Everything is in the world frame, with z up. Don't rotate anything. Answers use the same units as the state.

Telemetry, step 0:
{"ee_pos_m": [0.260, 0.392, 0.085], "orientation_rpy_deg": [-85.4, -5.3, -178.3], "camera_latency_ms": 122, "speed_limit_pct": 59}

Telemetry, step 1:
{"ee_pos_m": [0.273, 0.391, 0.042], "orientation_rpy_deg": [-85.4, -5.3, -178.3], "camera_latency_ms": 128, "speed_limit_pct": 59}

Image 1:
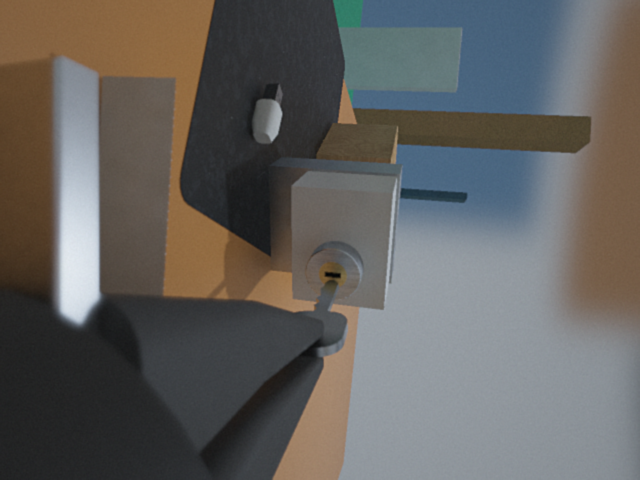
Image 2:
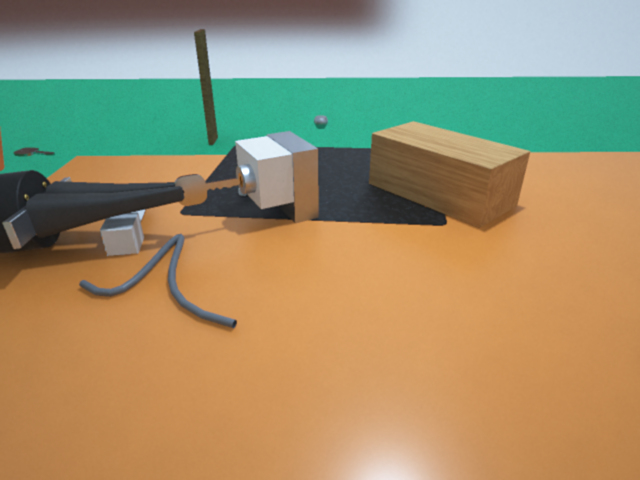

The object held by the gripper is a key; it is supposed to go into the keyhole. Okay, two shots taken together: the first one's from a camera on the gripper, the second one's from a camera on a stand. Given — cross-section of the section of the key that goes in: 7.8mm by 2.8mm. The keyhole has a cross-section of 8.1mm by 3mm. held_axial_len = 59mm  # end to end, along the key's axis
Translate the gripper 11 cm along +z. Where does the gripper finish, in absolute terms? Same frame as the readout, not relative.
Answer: [0.273, 0.391, 0.152]
